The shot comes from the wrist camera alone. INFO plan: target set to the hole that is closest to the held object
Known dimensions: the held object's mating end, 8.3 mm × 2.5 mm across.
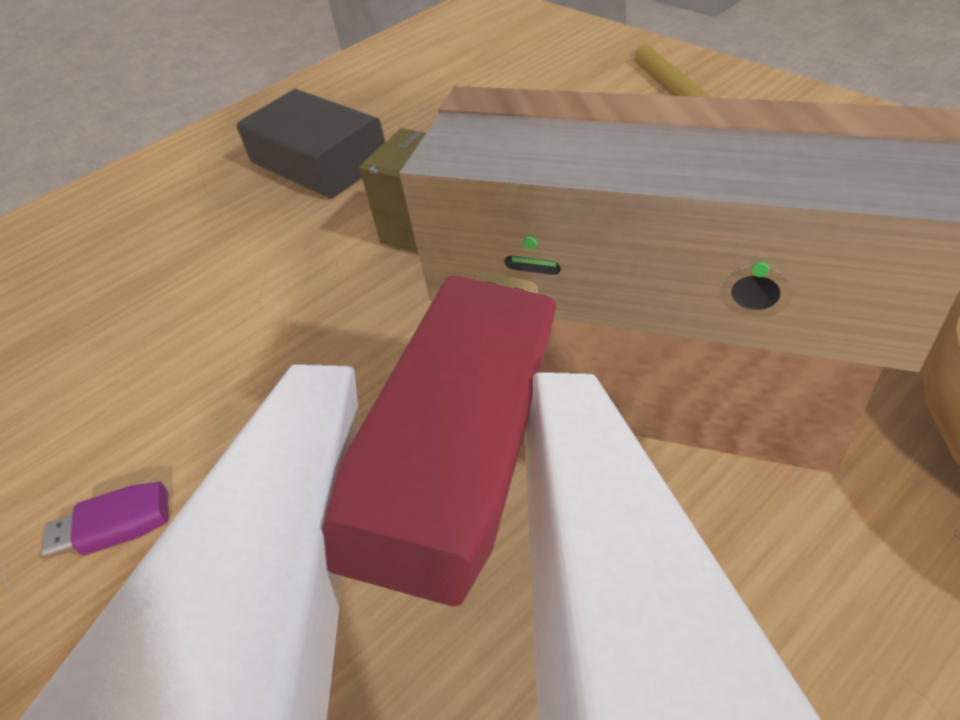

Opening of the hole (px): x=532, y=265
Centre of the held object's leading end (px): x=508, y=284
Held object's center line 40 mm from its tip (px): x=423, y=491
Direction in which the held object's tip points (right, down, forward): [0.22, -0.53, 0.82]
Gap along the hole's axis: 10 mm
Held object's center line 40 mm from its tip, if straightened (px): x=389, y=551
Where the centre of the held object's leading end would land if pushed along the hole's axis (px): x=528, y=238

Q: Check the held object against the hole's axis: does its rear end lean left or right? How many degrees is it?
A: Right, 1°

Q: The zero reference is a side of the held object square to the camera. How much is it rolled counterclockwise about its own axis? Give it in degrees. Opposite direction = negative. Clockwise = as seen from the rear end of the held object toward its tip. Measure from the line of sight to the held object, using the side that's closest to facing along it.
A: 11

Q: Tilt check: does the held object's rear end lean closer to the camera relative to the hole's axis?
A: Yes

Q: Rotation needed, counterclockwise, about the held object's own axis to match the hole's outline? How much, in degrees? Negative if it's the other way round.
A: 10

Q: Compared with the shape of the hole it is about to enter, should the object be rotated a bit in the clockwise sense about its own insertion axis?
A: No

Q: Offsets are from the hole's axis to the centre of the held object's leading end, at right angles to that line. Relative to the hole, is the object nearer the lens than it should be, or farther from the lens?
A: Nearer
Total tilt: 17°
